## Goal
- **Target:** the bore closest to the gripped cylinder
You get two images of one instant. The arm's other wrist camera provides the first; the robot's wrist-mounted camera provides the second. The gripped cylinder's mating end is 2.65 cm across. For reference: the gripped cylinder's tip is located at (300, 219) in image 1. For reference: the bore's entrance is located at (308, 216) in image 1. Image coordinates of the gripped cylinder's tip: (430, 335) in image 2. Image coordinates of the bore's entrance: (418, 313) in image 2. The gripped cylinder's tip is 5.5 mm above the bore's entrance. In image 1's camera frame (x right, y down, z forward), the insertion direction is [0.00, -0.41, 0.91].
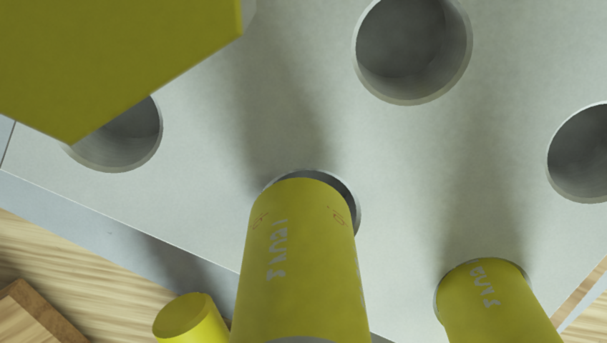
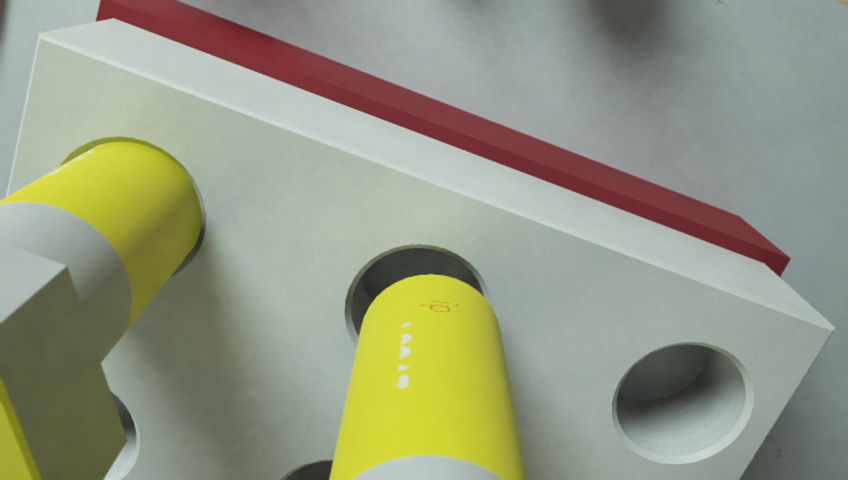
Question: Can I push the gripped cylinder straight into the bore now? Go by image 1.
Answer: No. Move the gripped cylinder 2.1 mm to the right and 2.2 mm further from the camera. Then push it straight in.
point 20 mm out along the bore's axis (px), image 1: (308, 256)
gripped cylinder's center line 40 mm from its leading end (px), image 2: (429, 459)
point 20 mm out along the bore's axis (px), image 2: (417, 363)
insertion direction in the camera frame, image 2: [0.00, -0.35, 0.94]
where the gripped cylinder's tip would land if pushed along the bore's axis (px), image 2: (430, 322)
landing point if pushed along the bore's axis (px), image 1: (300, 209)

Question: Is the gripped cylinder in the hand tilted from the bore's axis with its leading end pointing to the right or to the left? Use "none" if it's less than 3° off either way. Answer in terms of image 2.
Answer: none
